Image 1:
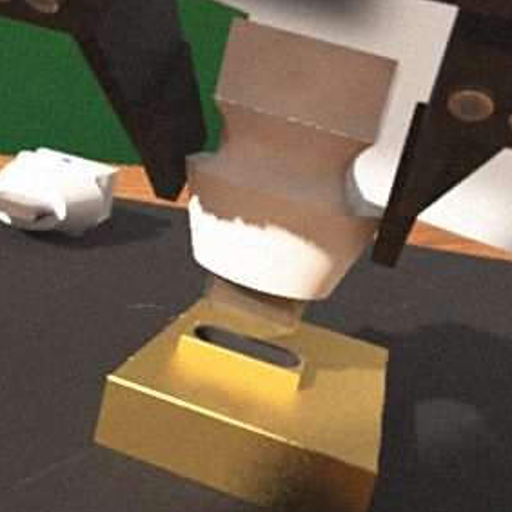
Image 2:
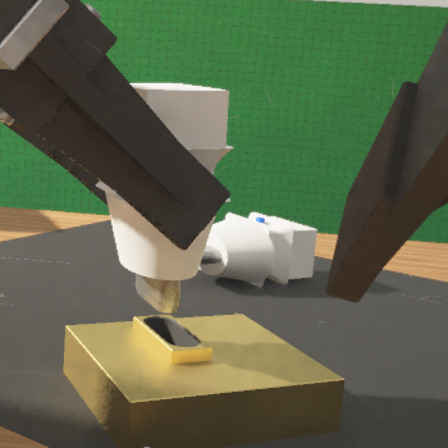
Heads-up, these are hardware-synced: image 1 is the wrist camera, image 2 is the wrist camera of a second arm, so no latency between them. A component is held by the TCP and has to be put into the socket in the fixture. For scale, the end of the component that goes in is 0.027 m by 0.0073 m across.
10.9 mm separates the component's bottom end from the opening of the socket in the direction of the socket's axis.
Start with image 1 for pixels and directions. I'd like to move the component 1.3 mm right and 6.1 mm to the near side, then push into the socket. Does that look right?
Not yet. That move goes the wrong way. Tilt the component's rear end 3 degrees to the far side, pivoting on its tip. Move the component 1.3 mm right and 6.1 mm to the far side. Then slide it straight in.

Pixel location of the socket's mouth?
(246, 345)

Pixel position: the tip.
(249, 316)

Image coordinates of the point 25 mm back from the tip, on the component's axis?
(273, 229)

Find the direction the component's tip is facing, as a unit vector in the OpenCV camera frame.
[-0.26, 0.94, 0.24]

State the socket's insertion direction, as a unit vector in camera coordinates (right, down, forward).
[-0.25, 0.95, 0.19]

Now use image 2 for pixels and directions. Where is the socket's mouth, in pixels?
(171, 330)

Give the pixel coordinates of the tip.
(156, 301)

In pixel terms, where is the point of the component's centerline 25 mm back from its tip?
(158, 229)

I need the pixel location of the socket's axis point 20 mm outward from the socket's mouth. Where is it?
(175, 274)

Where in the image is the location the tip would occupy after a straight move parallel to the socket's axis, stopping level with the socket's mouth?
(154, 331)

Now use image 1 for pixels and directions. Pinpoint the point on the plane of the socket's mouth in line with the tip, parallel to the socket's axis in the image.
(239, 353)

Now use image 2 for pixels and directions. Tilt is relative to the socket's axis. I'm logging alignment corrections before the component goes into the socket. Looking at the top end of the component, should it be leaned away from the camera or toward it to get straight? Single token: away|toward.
away
